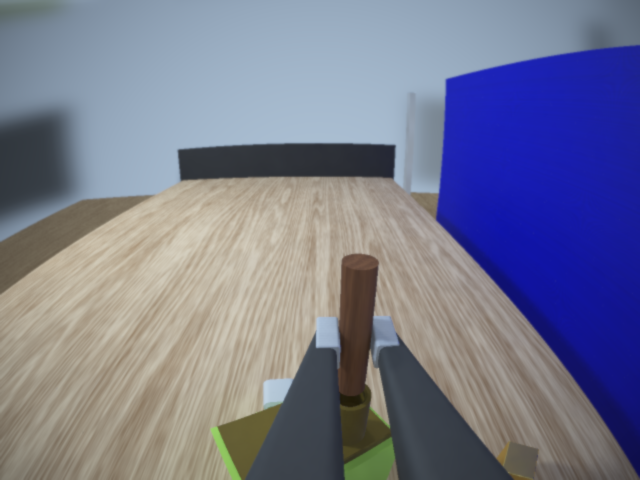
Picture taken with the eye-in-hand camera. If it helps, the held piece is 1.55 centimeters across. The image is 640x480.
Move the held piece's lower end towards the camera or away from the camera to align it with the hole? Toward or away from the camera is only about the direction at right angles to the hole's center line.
towards
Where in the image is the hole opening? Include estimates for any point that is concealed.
x=350, y=393
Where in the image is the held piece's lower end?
x=350, y=385
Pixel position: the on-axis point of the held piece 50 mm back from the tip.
x=356, y=311
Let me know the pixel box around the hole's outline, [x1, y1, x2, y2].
[334, 383, 365, 405]
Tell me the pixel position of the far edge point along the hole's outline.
x=351, y=383
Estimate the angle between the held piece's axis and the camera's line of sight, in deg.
42 degrees
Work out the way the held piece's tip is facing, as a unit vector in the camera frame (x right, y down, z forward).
[0.00, 0.93, 0.38]
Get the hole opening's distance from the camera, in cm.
17.9 cm
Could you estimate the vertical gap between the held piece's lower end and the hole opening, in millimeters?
5.0 mm
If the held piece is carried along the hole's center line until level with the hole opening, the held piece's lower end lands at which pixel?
x=350, y=391
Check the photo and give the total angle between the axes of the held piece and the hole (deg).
0 degrees
